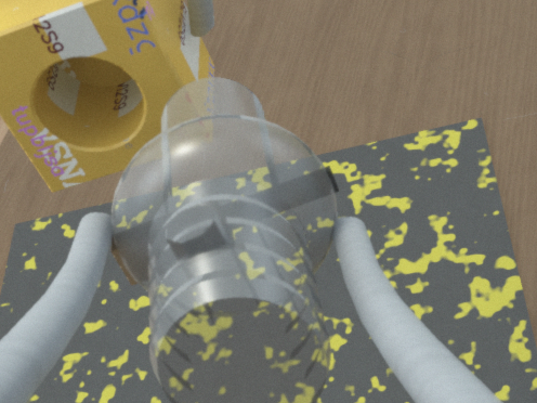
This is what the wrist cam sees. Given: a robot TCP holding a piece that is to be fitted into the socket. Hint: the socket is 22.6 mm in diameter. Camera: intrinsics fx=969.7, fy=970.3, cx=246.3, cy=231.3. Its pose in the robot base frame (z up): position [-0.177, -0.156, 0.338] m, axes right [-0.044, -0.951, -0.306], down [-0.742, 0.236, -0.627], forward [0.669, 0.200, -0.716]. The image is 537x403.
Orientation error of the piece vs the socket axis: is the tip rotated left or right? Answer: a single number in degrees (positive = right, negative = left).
-3
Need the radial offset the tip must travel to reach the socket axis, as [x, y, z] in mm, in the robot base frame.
[0.5, 25.5, 4.6]
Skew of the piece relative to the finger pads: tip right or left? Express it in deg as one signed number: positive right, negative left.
-4
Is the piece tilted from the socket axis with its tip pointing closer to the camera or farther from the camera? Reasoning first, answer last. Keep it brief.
If it were straight, the piece would be seen about 36° from end-on
It's seen about 30° from end-on
Its back end leans 36 - 30 = 6° closer to the camera, so its tip points farther from the camera
Final answer: farther
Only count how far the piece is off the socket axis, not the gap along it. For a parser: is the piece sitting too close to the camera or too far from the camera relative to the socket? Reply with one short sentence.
It is too close to the camera.
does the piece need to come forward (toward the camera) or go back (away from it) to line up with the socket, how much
back, 7.4 mm
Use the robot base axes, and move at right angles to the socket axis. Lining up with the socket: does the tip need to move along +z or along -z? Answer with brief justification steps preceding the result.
Move right ≈ -24.8 mm, along [-0.05, -0.89, -0.45]
Move farther from the camera ≈ 7.4 mm, along [-0.09, 0.45, -0.89]
z: -24.8 × -0.45 + 7.4 × -0.89 = 4.6 mm
Final answer: +z
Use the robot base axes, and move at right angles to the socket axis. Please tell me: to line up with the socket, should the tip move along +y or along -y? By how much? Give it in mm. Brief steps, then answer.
Move right ≈ -24.8 mm, along [-0.05, -0.89, -0.45]
Move farther from the camera ≈ 7.4 mm, along [-0.09, 0.45, -0.89]
y: -24.8 × -0.89 + 7.4 × 0.45 = 25.4 mm
Final answer: 25.4 mm +y
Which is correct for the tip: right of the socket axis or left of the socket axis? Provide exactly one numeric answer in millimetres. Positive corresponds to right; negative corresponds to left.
24.8
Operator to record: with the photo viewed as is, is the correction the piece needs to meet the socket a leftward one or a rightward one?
Leftward
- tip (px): [213, 121]
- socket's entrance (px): [88, 105]
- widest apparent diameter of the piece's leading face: 98 px
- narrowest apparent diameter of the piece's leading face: 85 px
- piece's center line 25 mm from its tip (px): [221, 193]
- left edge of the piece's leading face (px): [164, 117]
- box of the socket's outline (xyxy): [33, 58, 143, 149]
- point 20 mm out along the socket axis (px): [77, 167]
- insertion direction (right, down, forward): [-0.01, -0.68, 0.74]
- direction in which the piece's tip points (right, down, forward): [-0.09, -0.59, 0.80]
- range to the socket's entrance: 20.2 cm
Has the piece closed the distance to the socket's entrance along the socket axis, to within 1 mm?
no
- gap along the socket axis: 10.7 mm
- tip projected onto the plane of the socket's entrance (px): [213, 90]
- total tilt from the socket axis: 8 degrees
